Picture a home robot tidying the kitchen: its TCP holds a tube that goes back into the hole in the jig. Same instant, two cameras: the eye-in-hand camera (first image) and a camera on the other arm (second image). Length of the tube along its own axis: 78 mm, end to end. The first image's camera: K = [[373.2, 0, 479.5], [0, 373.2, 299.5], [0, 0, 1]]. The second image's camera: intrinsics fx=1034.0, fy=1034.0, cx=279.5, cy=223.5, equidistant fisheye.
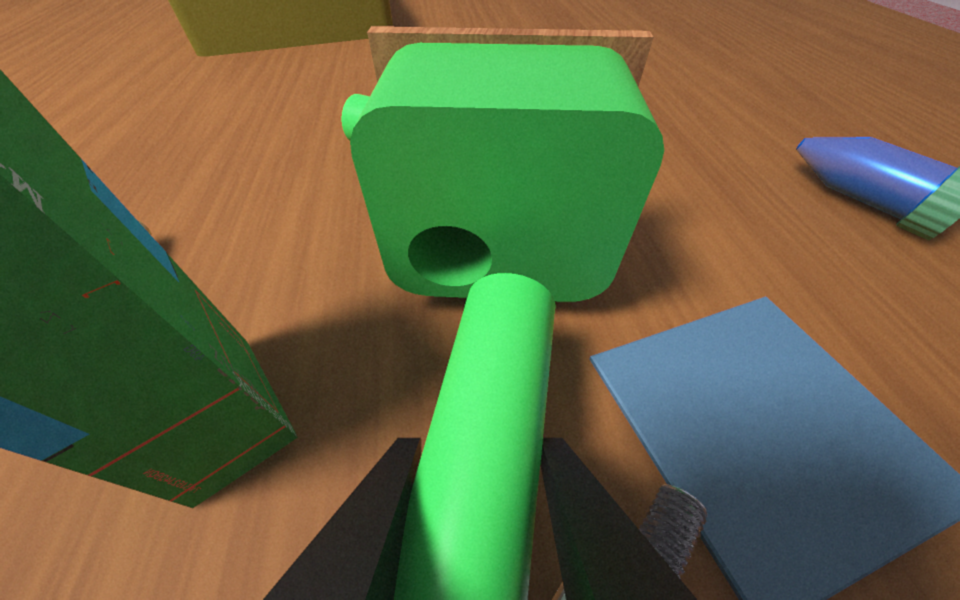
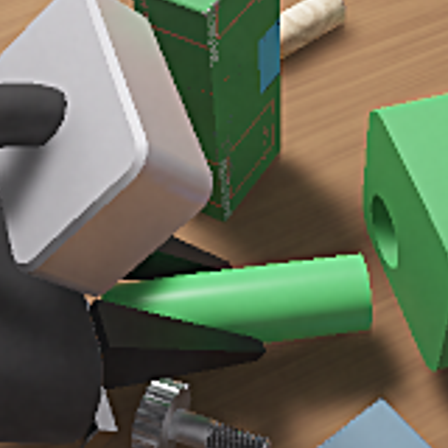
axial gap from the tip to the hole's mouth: 12.6 mm
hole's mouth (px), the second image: (384, 231)
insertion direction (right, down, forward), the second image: [0.96, -0.24, 0.17]
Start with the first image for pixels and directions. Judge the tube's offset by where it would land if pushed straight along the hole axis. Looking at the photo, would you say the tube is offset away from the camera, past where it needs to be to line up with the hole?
Yes
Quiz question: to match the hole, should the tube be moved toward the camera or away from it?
Toward it
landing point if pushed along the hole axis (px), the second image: (403, 281)
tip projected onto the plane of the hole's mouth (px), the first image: (511, 269)
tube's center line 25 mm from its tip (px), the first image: (494, 389)
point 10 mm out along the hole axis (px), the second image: (354, 239)
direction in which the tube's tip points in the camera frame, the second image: [0.99, -0.12, 0.08]
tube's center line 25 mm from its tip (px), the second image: (282, 302)
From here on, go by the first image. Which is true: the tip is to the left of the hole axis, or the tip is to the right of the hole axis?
right
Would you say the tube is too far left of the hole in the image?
No
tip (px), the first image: (511, 303)
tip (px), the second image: (364, 291)
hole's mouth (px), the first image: (449, 258)
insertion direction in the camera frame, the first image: [0.05, -0.78, 0.62]
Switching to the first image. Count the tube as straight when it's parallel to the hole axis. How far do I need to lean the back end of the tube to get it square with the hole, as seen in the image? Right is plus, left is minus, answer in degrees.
8.4°
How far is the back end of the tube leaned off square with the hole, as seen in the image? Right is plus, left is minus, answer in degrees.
-8.4°
